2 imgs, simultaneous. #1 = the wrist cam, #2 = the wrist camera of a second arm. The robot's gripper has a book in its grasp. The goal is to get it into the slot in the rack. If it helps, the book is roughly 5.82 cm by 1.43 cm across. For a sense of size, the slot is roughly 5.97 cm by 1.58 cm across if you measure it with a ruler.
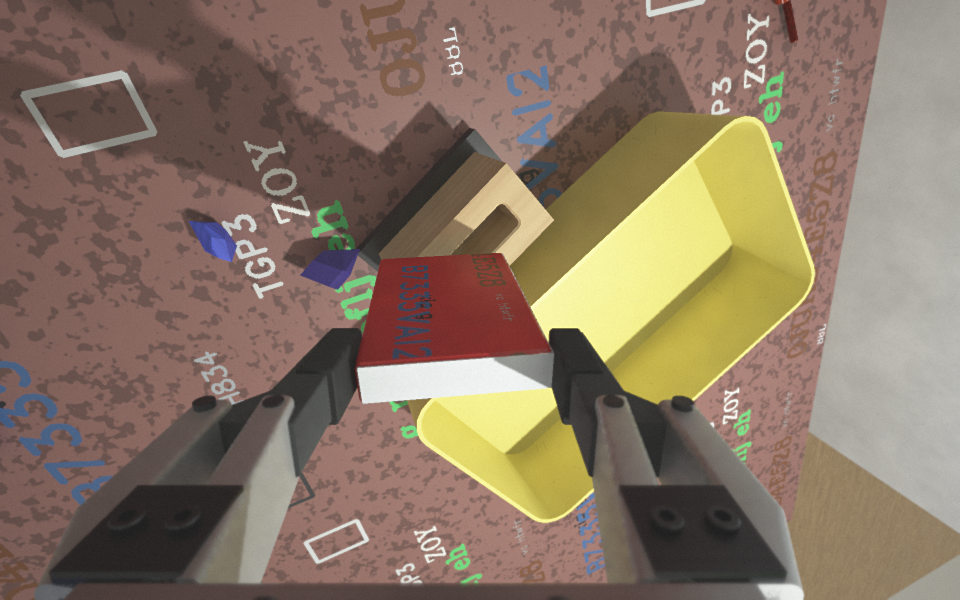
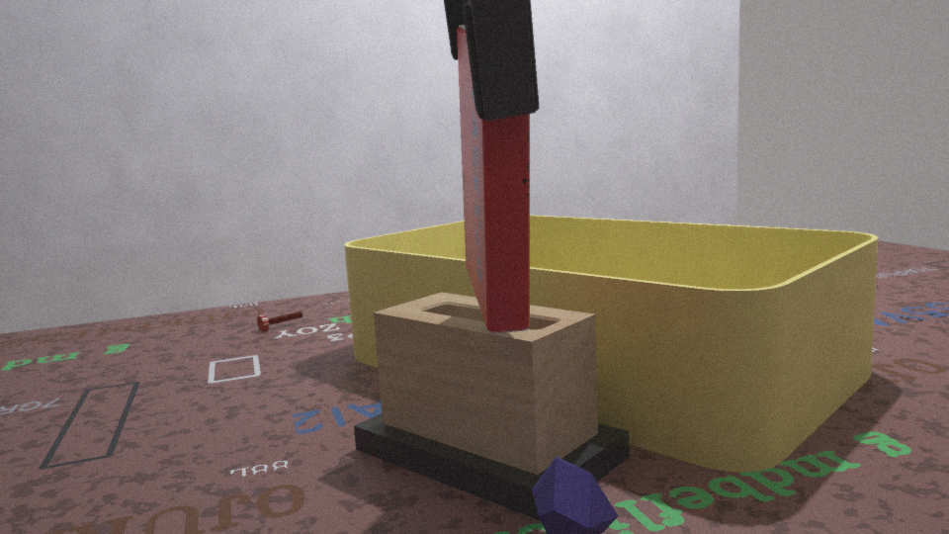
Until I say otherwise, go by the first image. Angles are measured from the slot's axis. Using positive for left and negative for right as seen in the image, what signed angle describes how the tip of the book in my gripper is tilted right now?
-12°
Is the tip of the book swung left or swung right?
It's swung right.
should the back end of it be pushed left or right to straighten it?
right
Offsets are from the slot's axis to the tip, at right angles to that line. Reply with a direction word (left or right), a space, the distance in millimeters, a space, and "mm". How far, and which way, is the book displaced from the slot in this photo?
left 18 mm
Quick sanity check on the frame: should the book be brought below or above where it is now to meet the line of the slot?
Above
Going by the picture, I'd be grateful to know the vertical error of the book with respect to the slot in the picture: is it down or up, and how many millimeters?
Down, 1 mm
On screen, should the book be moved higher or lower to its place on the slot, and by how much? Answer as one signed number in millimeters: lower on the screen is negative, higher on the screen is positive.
+1 mm
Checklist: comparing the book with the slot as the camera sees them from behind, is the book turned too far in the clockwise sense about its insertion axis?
Yes
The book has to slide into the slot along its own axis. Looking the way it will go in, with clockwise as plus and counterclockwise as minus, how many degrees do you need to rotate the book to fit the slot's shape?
-42°
